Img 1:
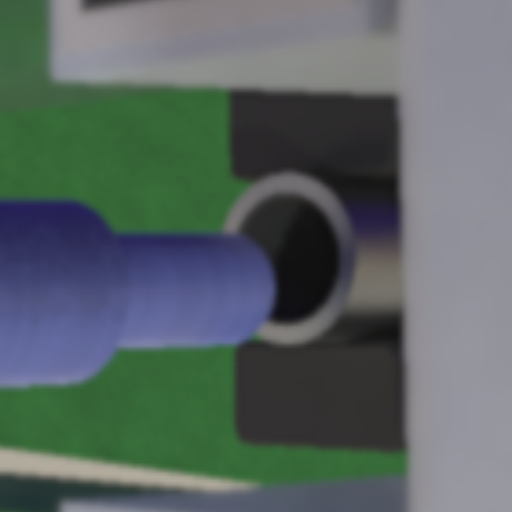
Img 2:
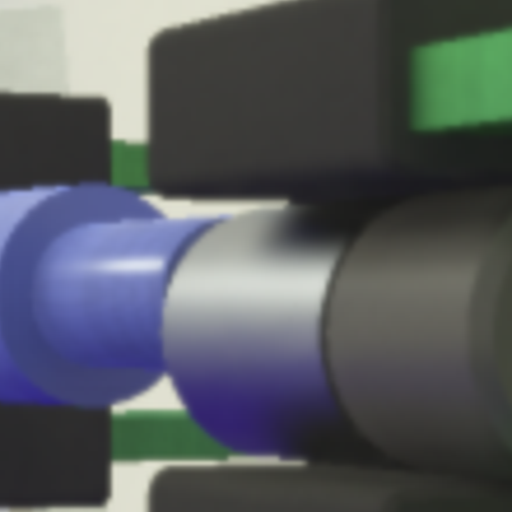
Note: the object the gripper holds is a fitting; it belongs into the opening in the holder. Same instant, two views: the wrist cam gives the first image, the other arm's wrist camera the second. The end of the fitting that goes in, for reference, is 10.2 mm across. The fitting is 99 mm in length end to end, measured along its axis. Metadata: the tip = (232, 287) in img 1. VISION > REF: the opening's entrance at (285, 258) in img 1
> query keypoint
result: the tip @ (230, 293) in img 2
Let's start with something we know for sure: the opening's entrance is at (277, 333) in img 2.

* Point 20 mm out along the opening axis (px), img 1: (132, 259)
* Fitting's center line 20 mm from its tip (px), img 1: (65, 291)
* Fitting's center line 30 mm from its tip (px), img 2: (39, 296)
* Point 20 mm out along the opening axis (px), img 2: (148, 333)
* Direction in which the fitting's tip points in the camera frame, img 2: [0.52, 0.01, -0.86]
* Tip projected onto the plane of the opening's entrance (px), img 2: (282, 291)
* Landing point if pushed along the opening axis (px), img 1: (289, 286)

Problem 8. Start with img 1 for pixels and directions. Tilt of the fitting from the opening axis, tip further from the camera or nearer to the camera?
Nearer

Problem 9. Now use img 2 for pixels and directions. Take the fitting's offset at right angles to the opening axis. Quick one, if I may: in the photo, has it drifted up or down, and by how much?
Up, 2.6 mm

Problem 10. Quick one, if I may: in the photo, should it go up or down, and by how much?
Down, 2.6 mm
